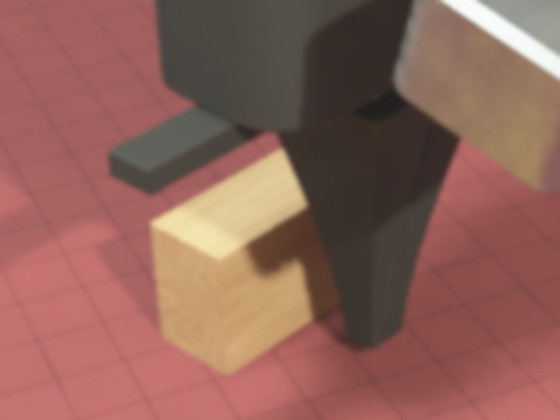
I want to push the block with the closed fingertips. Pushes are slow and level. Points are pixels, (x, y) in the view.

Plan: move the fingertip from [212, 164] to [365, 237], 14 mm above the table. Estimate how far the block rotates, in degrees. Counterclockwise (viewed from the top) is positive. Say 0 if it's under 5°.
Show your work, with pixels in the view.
In the view, it goes mostly right.
The center of mass is at [263, 254]. Projected to the push's height, it's at [264, 260].
The push's line passes above the center of mass.
Pushing right, above the center of mass, turns it clockwise.
Answer: -49
